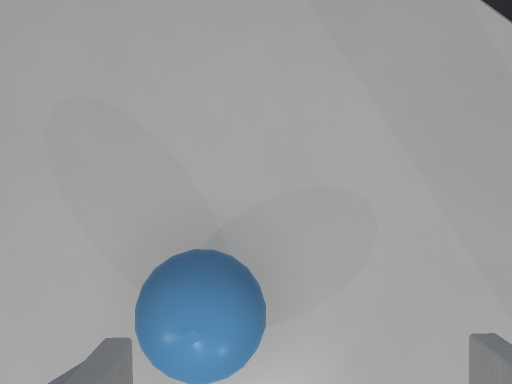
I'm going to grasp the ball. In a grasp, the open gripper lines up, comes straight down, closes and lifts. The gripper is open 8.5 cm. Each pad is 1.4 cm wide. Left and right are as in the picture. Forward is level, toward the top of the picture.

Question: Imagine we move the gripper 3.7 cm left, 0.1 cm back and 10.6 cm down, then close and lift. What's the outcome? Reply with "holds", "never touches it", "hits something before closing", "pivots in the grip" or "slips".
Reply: slips

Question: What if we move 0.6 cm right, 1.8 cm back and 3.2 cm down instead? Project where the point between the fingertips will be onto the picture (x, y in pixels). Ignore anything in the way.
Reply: [309, 383]

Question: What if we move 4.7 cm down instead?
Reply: [288, 313]

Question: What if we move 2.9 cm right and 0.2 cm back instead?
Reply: [412, 378]

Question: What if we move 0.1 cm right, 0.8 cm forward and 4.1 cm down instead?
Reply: [291, 294]

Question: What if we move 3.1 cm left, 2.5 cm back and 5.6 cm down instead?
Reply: [204, 371]

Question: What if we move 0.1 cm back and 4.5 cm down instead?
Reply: [288, 317]
